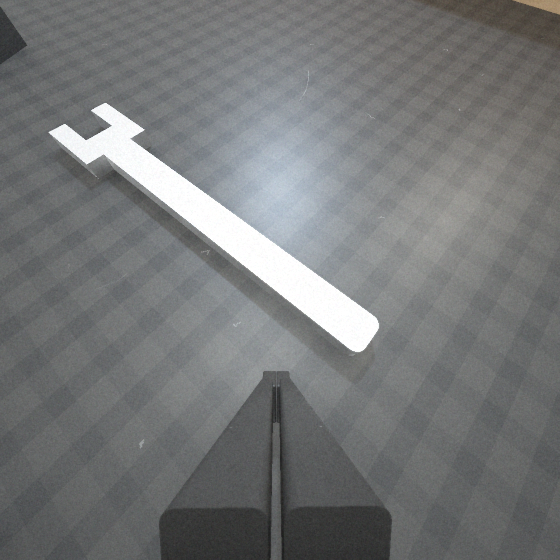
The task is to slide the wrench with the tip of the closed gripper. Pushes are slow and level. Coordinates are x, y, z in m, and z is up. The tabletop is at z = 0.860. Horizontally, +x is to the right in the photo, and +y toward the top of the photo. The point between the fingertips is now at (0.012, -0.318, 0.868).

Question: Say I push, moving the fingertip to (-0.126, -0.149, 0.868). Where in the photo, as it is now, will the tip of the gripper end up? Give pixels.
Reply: (106, 160)

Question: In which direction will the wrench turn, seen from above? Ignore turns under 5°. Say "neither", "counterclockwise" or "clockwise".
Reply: neither
